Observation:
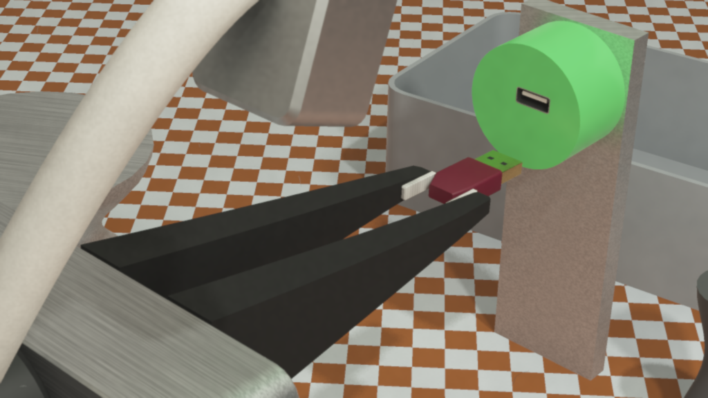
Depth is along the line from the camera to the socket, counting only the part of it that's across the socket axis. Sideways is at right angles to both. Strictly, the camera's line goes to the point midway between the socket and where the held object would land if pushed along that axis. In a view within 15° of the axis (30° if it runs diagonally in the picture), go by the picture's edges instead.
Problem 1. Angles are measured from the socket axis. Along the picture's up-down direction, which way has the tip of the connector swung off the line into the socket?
Downward
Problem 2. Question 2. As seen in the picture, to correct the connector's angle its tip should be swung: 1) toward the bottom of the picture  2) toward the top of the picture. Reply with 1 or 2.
2
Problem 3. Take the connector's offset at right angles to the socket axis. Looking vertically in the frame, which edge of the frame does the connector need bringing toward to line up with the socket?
The top edge
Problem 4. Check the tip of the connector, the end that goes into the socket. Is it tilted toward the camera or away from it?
Away from it
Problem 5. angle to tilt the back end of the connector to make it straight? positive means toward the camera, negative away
-2°
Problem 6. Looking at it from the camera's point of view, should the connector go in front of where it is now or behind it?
front
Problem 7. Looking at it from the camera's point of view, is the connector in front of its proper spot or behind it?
behind
